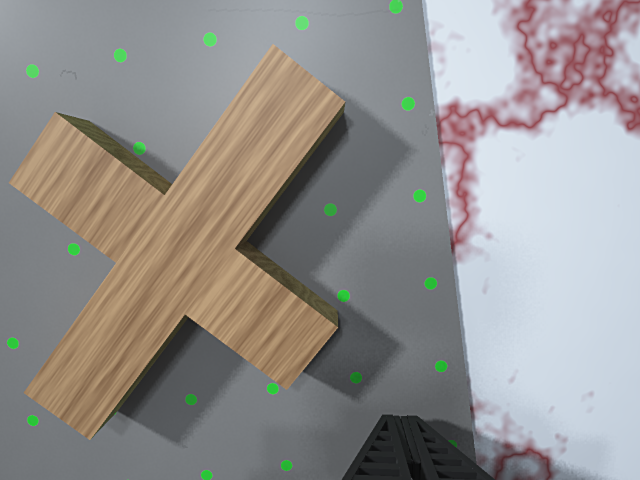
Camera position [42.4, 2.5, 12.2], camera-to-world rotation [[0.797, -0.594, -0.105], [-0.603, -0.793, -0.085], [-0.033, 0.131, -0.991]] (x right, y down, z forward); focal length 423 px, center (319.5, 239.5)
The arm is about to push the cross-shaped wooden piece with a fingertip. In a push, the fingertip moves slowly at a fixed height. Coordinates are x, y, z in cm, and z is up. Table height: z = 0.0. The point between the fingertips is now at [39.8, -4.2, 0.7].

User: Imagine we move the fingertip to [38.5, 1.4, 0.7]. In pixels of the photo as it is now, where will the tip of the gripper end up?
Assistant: [247, 299]

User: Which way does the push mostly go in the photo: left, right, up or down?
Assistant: left

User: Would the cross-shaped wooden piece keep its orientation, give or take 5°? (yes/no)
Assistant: yes

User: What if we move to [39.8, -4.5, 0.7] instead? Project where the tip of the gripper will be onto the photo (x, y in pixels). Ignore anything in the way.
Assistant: [405, 431]

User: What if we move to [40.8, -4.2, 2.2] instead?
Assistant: [441, 435]

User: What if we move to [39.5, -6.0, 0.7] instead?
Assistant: [425, 475]

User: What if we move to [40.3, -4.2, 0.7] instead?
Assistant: [412, 414]
